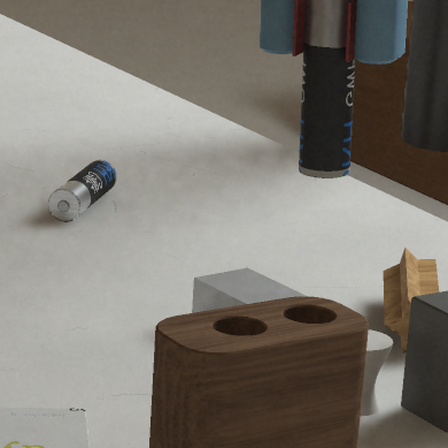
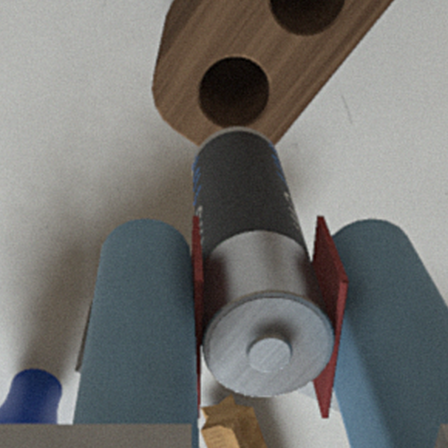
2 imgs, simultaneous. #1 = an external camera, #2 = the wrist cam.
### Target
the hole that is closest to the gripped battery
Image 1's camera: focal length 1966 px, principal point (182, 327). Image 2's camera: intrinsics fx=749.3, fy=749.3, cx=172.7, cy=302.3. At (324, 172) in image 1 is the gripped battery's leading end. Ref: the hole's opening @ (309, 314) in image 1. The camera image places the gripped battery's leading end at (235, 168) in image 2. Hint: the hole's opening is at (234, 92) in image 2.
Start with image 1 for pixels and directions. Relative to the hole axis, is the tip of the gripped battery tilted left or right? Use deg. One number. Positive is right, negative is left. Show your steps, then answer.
Tip at (324, 172)
30 mm back along its center line: (329, 65)
If it were straight, that would be at (332, 66)
The difference has a component of 3.9 px left
At about 3.67 px/mm, that's 3.9 / 3.67 = 1.1 mm
Its back end leans asin(1.1 / 30) = 2° that way, so its tip points right
Final answer: +2
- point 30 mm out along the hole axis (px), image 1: (317, 213)
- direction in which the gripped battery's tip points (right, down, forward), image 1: [-0.02, 0.94, 0.33]
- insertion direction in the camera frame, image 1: [-0.05, 0.94, 0.35]
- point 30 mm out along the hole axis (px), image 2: (239, 143)
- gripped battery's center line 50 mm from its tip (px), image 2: (268, 348)
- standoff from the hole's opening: 42.2 mm
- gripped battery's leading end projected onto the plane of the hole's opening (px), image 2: (229, 90)
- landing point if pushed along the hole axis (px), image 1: (312, 315)
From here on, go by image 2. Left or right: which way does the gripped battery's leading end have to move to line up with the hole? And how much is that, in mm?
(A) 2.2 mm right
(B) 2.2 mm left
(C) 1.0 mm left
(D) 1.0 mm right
D
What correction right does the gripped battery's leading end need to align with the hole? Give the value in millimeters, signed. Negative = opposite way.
+1.0
